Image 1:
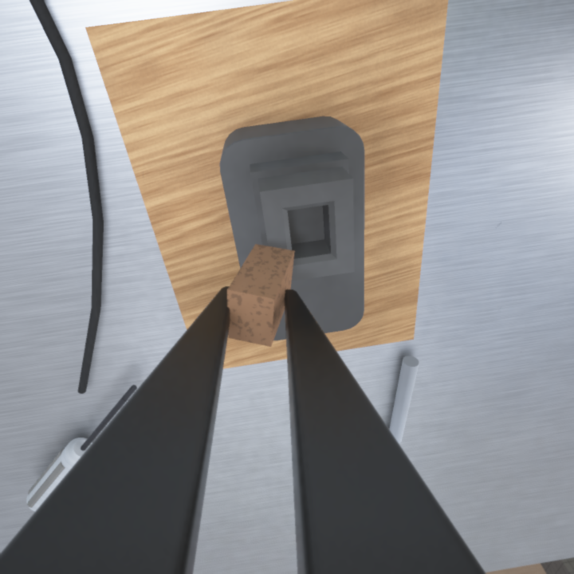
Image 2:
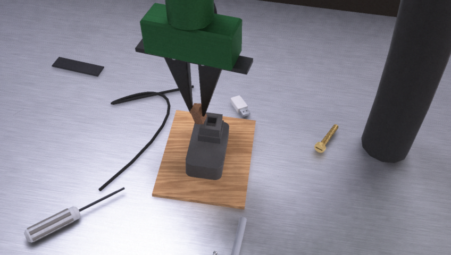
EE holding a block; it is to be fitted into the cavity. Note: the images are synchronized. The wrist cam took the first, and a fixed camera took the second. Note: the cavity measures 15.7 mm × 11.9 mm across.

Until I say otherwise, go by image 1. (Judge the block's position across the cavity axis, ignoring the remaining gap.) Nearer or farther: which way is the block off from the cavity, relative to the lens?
Farther
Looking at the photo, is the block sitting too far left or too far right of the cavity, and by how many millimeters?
Too far left, 13.0 mm
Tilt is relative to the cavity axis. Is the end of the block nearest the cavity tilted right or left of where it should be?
right
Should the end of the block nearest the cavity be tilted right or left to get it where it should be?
left
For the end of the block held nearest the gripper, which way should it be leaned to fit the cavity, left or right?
right
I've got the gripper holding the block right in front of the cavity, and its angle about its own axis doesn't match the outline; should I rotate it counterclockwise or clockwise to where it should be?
Rotate it 11° counterclockwise.
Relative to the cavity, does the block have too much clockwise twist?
Yes.
